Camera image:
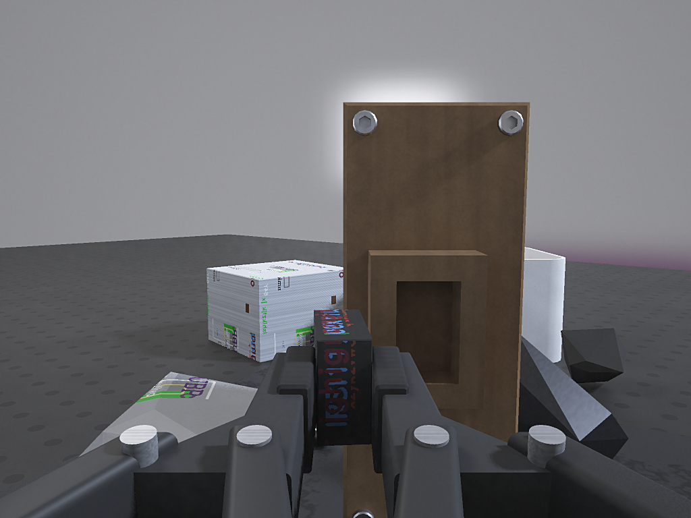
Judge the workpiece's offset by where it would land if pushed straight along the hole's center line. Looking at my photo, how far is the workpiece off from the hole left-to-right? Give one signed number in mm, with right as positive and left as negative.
-21.9 mm
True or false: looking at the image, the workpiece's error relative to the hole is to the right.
False
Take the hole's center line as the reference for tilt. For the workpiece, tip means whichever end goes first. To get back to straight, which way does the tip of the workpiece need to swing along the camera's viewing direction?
Away from the camera
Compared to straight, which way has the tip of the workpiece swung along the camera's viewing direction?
Toward the camera
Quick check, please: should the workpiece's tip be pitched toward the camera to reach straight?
No
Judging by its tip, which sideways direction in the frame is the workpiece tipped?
Left
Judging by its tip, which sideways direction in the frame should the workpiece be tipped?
Right
